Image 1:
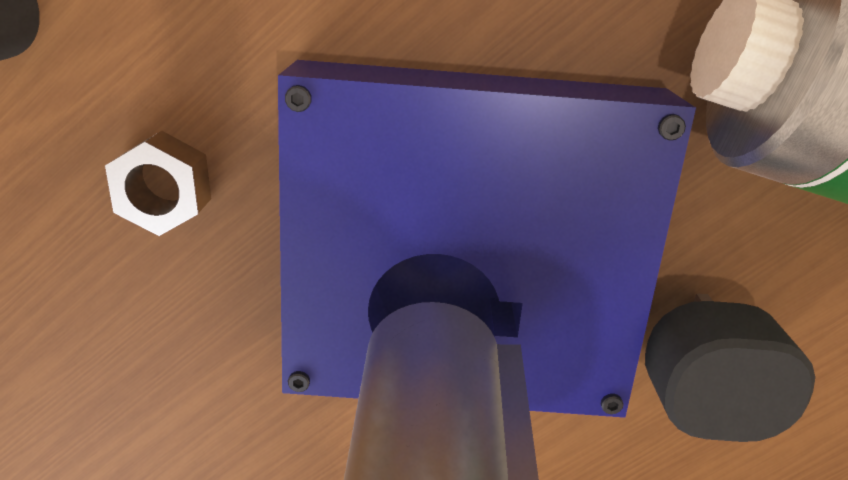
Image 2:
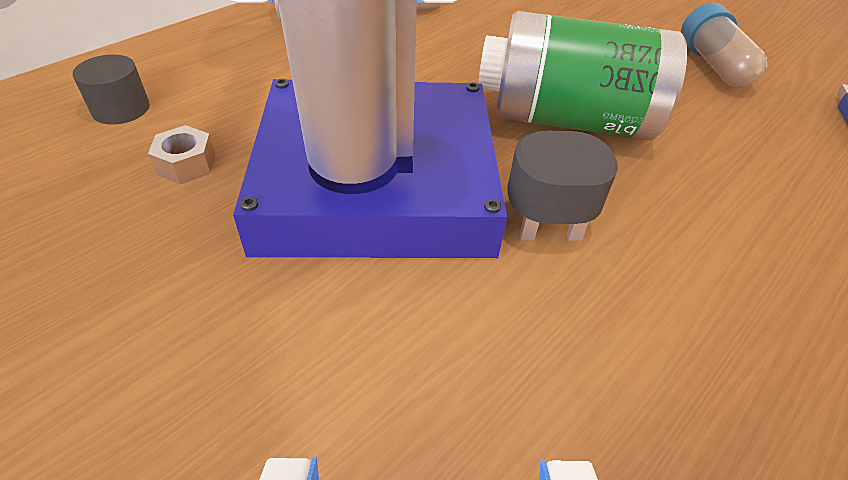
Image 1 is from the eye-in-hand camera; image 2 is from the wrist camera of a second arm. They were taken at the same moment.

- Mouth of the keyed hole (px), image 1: x=434, y=314
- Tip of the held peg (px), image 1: x=433, y=354
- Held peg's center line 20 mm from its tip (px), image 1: x=430, y=401
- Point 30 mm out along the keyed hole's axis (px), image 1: x=432, y=371
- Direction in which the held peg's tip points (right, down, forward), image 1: [0.03, -0.48, 0.88]
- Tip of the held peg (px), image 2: x=352, y=152
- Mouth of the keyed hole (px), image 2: x=354, y=163
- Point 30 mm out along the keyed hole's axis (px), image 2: x=350, y=105
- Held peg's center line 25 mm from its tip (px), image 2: x=348, y=104
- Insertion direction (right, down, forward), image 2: [-0.04, 0.68, 0.73]
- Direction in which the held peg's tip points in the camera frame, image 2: [-0.03, 0.61, 0.79]
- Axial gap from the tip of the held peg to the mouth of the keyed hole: 11 mm
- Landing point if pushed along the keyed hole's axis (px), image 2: x=353, y=173
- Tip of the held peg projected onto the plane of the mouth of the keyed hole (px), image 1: x=433, y=333

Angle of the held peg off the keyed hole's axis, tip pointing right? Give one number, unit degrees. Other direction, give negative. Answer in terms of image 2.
1

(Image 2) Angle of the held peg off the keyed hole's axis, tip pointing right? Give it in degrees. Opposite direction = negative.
1

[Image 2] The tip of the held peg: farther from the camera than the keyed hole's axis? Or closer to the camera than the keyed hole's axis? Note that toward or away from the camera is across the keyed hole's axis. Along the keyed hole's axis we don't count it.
Closer

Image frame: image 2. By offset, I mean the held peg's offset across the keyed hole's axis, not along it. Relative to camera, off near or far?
Near

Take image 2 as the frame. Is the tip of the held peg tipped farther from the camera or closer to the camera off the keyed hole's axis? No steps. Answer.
Farther

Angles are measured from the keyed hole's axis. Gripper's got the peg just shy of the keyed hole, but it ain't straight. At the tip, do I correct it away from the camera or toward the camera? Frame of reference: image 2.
Toward

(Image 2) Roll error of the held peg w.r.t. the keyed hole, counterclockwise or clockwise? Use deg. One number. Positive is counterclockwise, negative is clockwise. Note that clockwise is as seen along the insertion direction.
4

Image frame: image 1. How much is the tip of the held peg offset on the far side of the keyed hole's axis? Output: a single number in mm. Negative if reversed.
7

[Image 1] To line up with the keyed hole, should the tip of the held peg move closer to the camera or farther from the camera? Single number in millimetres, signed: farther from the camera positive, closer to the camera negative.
-7
